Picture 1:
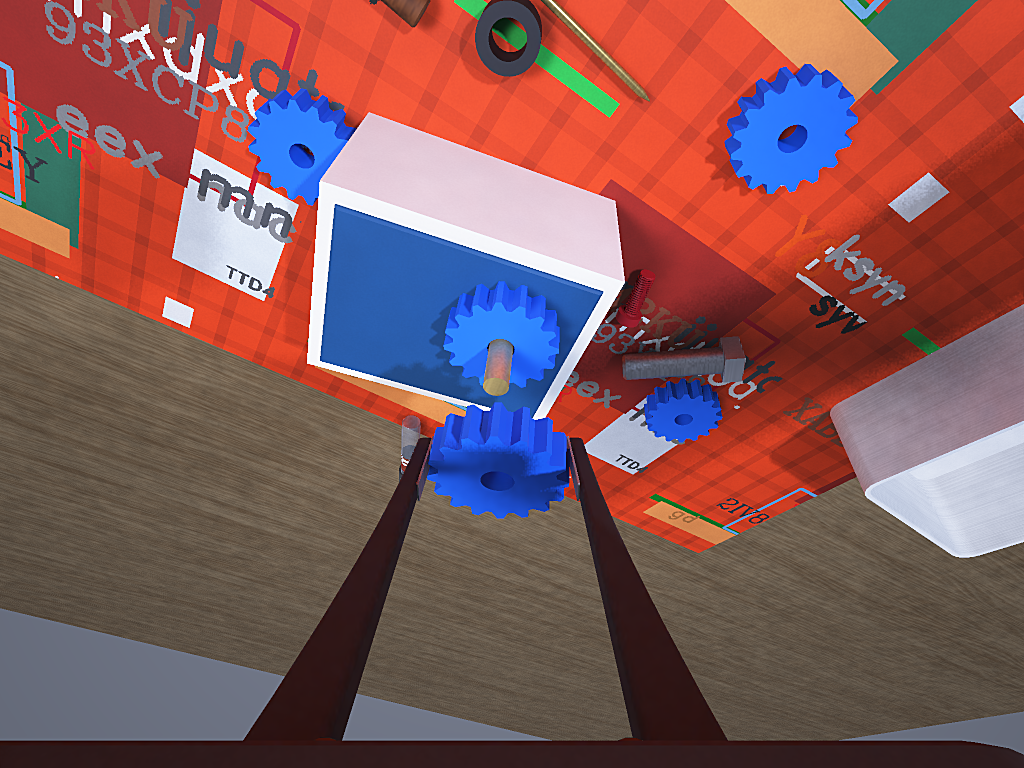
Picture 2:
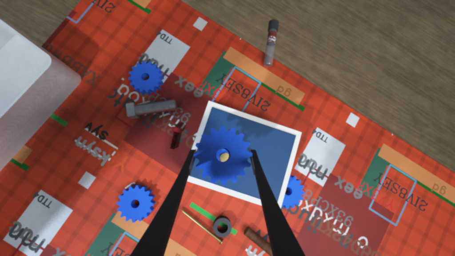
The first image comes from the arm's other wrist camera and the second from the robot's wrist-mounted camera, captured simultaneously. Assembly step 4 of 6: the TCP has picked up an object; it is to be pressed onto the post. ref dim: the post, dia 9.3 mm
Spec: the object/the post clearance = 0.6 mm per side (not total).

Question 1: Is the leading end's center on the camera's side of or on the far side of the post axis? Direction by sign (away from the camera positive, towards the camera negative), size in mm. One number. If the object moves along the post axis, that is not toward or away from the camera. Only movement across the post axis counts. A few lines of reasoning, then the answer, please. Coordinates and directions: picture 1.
Leading end at (501, 448), post at (495, 386)
Gap along the axis ≈ 25.3 mm
Pushed straight on, it lands at (507, 391)
Its miss has a component of 3.3 px away from the camera
Scale that way ≈ 1.93 px/mm
Offset = 3.3 / 1.93 = 1.7 mm
Answer: 1.7
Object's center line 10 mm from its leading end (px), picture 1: (498, 473)
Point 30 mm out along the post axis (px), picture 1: (486, 455)
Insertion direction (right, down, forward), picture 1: [0.08, -0.71, 0.70]
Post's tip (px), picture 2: (225, 157)
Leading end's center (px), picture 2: (222, 155)
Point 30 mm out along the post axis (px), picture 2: (228, 157)
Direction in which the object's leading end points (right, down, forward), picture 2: [-0.08, 0.14, 0.99]
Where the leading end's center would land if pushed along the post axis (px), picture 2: (220, 155)

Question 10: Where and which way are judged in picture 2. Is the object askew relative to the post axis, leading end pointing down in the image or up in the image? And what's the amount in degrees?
0°
